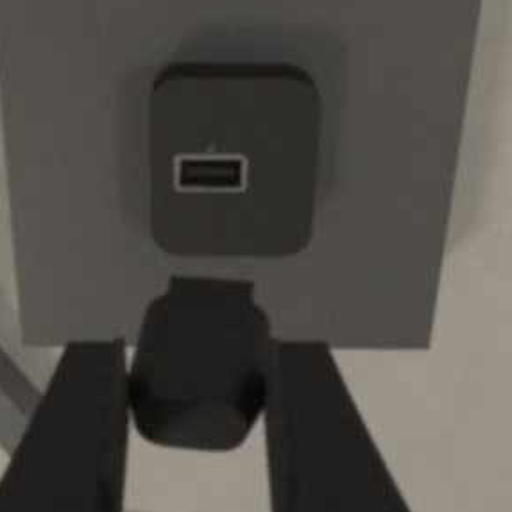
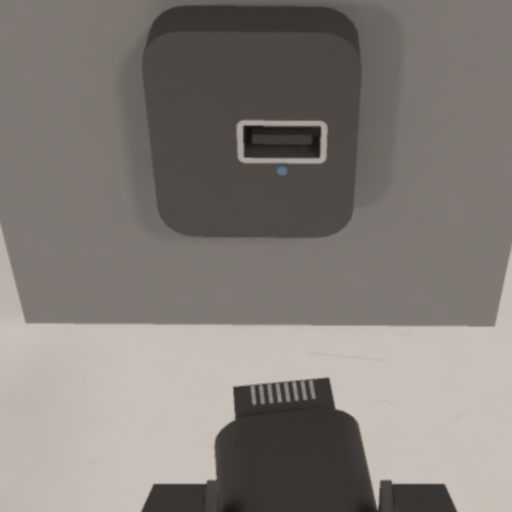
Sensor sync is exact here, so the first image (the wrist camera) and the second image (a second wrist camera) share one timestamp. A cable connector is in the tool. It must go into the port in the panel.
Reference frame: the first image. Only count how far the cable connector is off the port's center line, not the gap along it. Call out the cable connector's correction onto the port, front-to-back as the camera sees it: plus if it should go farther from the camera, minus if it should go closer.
+7 mm
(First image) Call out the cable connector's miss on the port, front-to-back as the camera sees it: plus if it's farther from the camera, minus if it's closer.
-7 mm
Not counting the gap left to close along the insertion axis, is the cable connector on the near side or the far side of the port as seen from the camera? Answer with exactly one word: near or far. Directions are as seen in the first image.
near
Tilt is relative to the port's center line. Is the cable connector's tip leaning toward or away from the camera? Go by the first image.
It's leaning toward the camera.
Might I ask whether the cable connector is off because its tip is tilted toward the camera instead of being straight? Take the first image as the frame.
Yes
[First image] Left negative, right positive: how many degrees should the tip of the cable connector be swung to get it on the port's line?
-7°
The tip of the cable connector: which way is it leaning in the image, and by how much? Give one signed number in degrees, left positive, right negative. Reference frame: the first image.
-7°
